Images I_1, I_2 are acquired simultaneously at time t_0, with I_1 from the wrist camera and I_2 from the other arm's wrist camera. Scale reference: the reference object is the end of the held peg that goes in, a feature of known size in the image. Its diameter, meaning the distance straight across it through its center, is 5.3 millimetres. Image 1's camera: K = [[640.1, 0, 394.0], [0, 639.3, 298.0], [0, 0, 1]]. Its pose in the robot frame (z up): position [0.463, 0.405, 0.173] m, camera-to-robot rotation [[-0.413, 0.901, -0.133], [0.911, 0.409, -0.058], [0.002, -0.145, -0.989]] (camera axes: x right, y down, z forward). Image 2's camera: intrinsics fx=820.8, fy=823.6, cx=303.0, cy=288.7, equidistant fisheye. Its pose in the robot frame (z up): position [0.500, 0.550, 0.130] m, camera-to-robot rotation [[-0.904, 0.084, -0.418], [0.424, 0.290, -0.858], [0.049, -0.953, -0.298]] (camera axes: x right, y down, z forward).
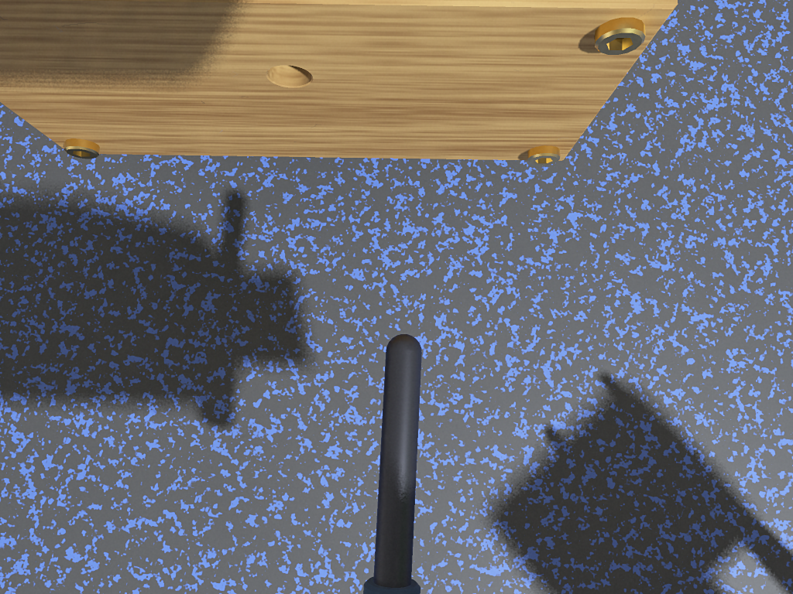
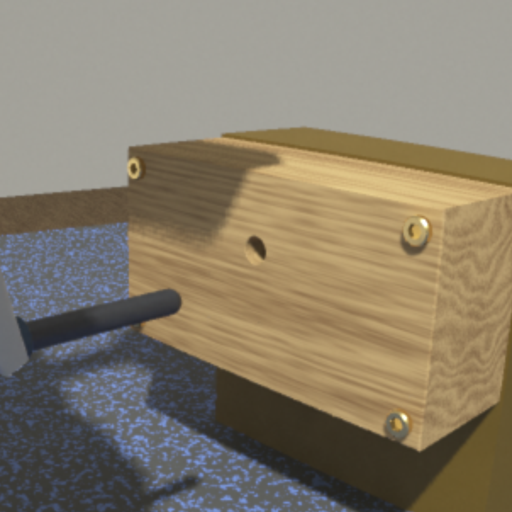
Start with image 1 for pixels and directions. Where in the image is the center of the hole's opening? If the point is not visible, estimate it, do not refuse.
[289, 77]
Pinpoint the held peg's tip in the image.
[404, 334]
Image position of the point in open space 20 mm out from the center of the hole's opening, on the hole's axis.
[284, 199]
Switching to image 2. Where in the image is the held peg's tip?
[178, 299]
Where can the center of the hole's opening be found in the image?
[255, 250]
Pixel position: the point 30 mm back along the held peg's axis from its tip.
[46, 332]
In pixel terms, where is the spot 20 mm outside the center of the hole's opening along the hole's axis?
[194, 264]
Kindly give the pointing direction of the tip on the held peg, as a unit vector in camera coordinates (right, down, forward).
[0.69, -0.18, 0.70]
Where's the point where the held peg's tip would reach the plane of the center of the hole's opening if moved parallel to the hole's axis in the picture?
[312, 264]
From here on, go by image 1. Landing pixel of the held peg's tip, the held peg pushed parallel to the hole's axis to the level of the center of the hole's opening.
[407, 76]
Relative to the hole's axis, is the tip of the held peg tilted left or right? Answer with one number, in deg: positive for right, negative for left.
+2
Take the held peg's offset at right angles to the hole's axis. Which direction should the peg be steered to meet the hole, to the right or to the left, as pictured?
It should be steered to the left.
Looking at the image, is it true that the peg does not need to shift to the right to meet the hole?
Yes
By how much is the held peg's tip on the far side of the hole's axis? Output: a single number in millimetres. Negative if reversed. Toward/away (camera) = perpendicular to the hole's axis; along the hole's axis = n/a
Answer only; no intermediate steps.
-2.1
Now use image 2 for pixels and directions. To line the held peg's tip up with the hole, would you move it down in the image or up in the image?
Up
